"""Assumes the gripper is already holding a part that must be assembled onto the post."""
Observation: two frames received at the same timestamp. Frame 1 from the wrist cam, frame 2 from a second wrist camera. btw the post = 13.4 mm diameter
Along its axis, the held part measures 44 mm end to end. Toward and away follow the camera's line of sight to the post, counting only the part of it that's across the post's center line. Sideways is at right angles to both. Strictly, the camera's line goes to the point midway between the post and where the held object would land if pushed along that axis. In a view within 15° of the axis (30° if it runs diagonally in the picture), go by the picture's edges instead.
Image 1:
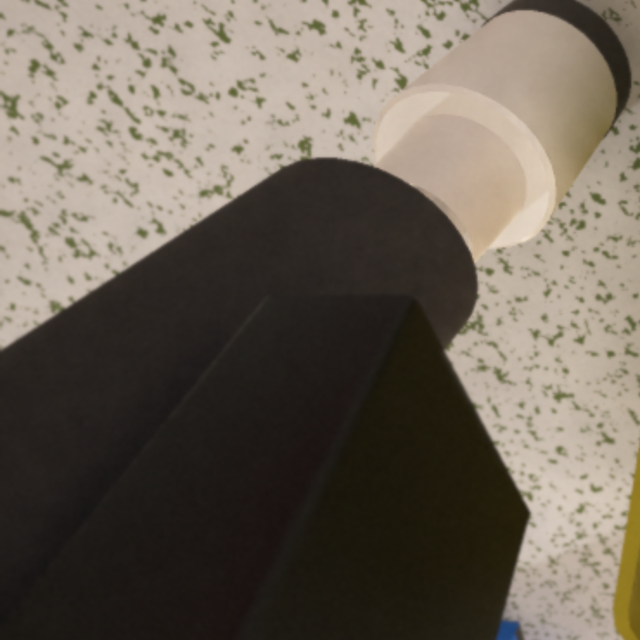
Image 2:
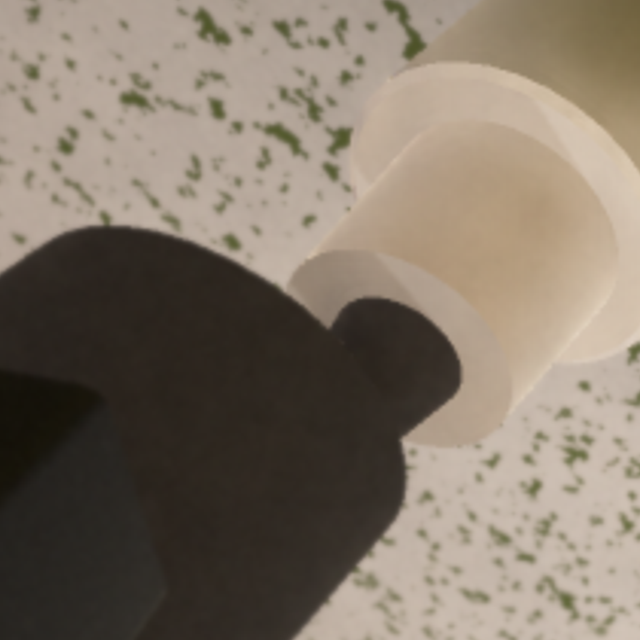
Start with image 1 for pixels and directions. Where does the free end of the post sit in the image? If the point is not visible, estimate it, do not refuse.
(360, 288)
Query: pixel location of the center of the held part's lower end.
(370, 258)
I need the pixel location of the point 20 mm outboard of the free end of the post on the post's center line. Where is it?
(221, 441)
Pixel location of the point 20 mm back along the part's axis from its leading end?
(217, 399)
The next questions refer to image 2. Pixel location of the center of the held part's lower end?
(221, 401)
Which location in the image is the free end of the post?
(309, 455)
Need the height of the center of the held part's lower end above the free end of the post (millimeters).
0.6
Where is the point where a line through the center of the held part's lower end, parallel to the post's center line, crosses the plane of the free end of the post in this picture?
(228, 394)
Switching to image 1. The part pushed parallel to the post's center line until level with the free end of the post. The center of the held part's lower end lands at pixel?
(373, 254)
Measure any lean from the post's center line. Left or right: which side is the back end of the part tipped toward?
Left
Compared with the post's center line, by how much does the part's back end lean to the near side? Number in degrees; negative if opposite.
+1.5
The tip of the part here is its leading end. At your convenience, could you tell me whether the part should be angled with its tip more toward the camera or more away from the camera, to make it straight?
Toward
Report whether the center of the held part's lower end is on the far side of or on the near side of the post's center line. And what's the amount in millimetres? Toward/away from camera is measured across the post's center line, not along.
4.1 mm to the near side
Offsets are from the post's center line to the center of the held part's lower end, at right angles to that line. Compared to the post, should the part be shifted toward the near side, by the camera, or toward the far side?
Toward the far side, 4.1 mm.
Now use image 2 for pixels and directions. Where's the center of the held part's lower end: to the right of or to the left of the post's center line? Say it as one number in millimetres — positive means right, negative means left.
-4.3
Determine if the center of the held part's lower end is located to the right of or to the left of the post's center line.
left
